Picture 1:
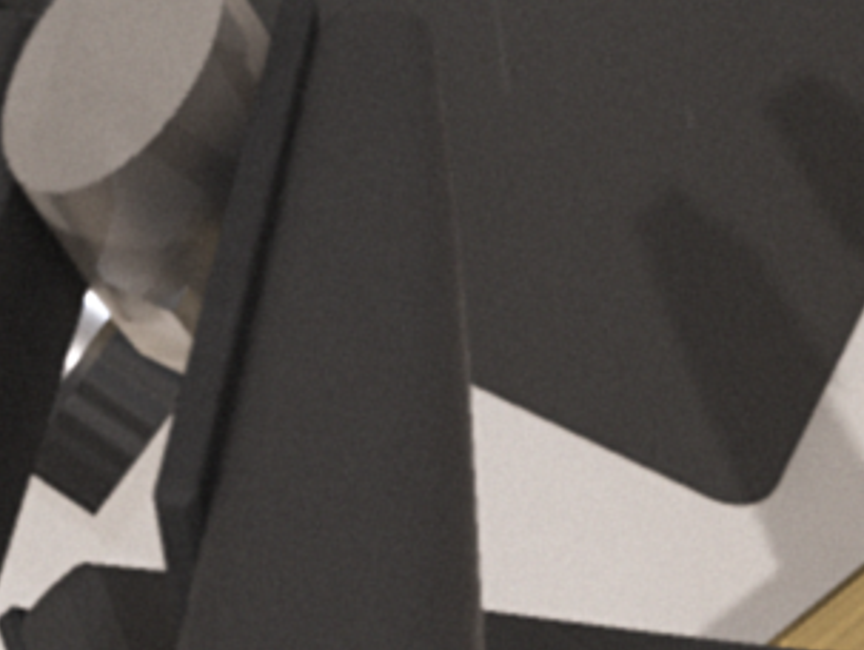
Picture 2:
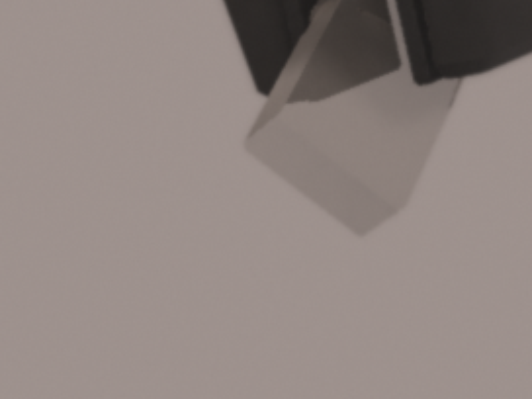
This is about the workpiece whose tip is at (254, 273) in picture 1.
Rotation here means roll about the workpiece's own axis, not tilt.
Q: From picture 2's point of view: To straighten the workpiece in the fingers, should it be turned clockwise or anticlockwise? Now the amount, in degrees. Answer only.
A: Clockwise, 25.3 degrees

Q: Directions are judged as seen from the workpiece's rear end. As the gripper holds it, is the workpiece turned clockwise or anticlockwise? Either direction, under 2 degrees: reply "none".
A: Clockwise

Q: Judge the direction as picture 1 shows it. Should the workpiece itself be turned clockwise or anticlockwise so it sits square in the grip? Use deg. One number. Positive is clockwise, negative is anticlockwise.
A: -25.3

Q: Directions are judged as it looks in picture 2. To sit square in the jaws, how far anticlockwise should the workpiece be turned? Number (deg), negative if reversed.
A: -25.3
